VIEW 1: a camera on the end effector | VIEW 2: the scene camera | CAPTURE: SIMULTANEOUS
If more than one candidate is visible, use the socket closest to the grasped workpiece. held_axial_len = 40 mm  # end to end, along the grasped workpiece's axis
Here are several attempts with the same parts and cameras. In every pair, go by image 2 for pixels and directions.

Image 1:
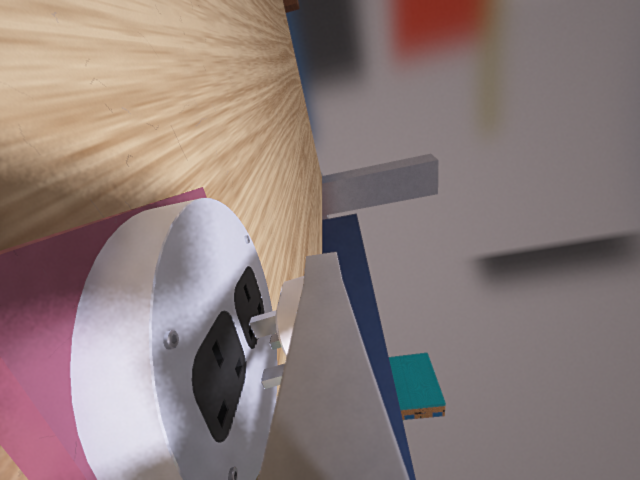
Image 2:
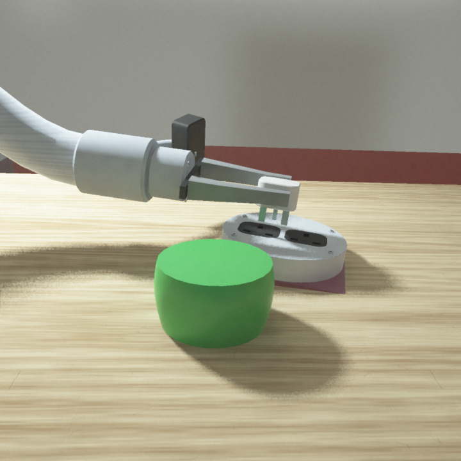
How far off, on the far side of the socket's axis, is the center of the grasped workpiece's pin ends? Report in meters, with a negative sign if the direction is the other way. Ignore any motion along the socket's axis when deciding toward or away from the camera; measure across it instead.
-0.0010
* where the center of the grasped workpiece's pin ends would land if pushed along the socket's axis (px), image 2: (271, 231)
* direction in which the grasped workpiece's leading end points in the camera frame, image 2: [-0.14, 0.96, 0.26]
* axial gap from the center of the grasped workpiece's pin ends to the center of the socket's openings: 0.0115 m

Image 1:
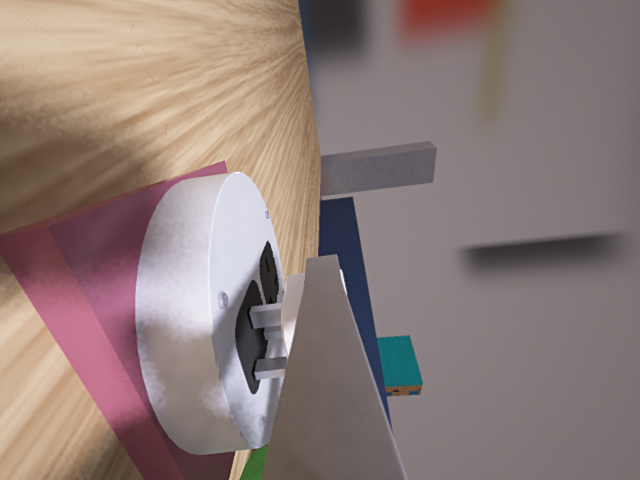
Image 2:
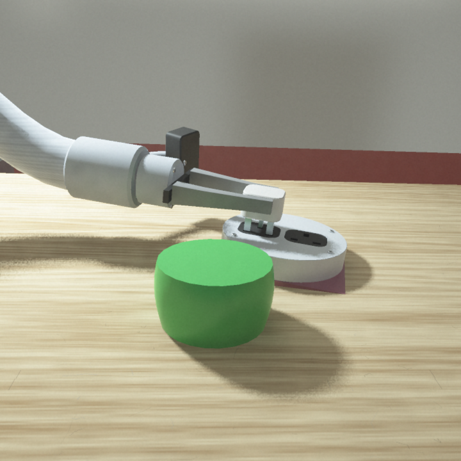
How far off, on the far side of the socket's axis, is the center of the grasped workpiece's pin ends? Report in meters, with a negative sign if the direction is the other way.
0.0000
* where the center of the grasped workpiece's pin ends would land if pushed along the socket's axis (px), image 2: (259, 229)
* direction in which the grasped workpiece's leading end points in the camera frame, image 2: [-0.12, 0.93, 0.36]
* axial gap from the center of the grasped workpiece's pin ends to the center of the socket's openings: 0.0004 m

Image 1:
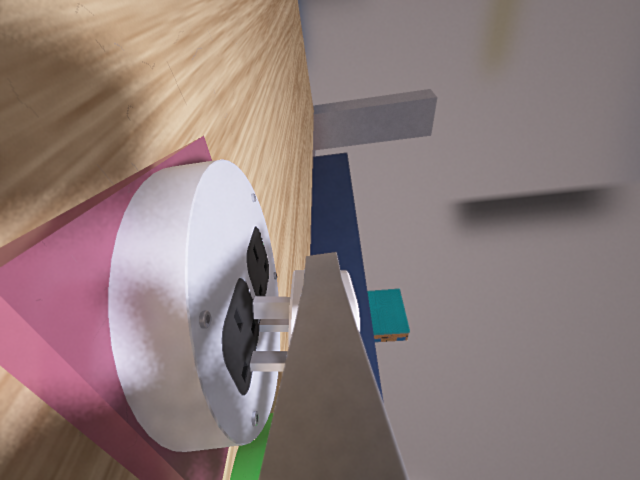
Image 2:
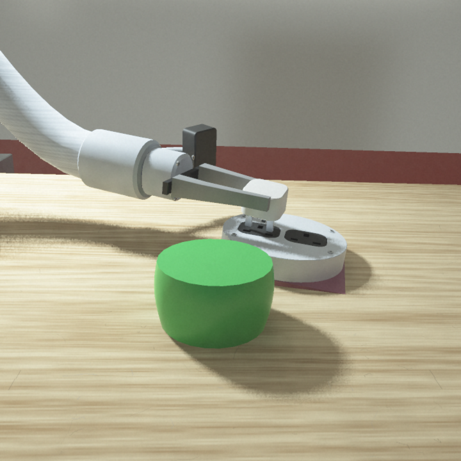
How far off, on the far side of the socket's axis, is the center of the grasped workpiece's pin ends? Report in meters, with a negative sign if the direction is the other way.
0.0029
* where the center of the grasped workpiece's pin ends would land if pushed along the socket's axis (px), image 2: (261, 228)
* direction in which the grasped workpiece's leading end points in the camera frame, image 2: [-0.07, 0.86, 0.51]
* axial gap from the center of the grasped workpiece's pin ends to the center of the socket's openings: 0.0049 m

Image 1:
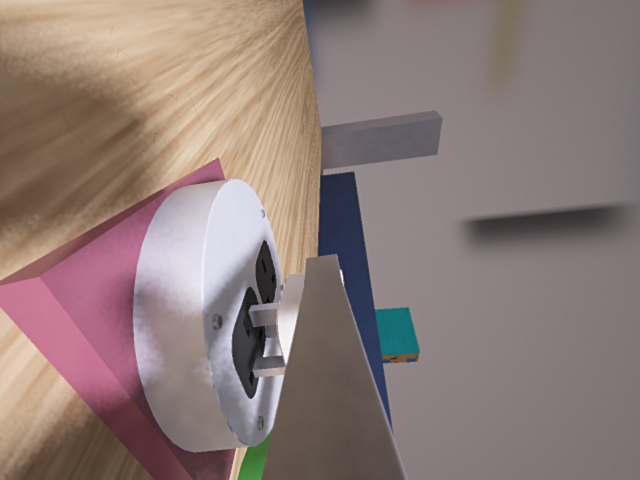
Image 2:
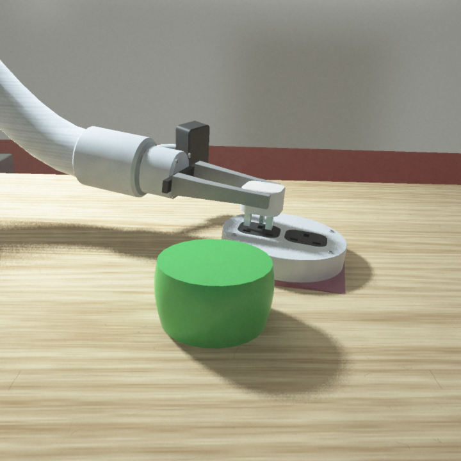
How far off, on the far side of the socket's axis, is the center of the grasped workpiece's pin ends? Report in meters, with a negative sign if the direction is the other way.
0.0051
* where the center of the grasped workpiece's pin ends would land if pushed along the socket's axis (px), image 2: (259, 227)
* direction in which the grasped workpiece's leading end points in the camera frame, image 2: [-0.08, 0.94, 0.33]
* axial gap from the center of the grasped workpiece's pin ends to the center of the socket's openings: 0.0031 m
